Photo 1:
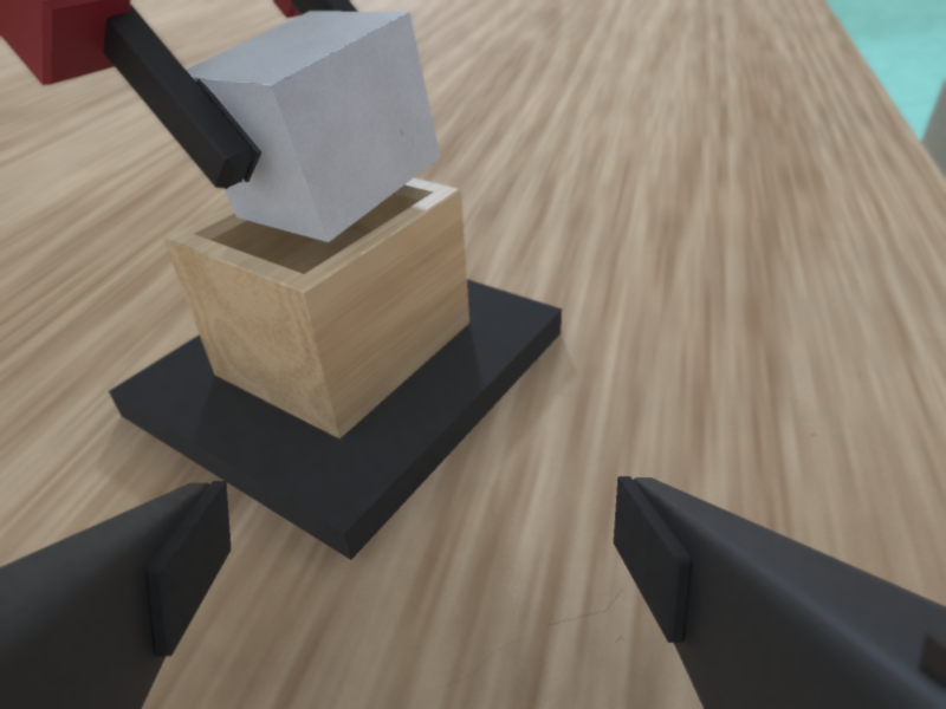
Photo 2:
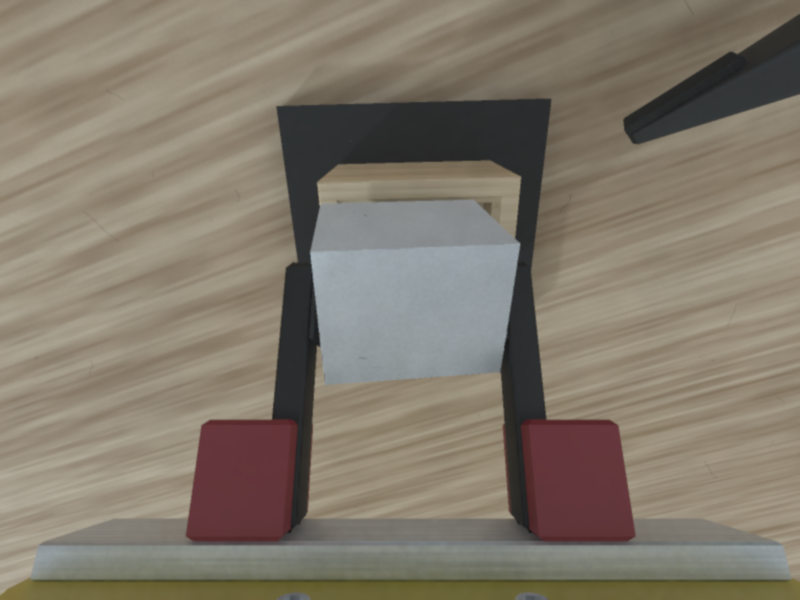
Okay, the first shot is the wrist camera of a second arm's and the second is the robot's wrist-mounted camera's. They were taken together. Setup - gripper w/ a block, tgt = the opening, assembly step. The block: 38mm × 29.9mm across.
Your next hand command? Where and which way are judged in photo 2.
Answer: Swing the block's back end 6° left and 4° toward the camera, pivoting on its leading end. Shift the block 0.0056 m right and 0.0030 m away from the camera. Then push it straight in.
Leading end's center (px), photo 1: (340, 187)
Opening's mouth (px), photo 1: (317, 212)
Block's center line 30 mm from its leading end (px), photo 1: (295, 51)
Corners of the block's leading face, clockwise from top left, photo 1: (236, 217), (349, 143), (440, 157), (328, 242)
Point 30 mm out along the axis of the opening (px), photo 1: (289, 75)
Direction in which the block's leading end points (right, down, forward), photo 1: [0.17, 0.74, 0.65]
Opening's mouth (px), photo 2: (419, 261)
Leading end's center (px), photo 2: (398, 257)
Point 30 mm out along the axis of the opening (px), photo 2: (425, 309)
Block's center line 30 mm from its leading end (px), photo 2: (415, 315)
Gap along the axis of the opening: 0.0044 m
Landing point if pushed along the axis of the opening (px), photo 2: (398, 252)
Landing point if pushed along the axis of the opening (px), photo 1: (343, 205)
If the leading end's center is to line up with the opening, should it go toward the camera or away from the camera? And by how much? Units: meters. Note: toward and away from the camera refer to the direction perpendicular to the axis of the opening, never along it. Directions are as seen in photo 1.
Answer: Toward, 0.0017 m
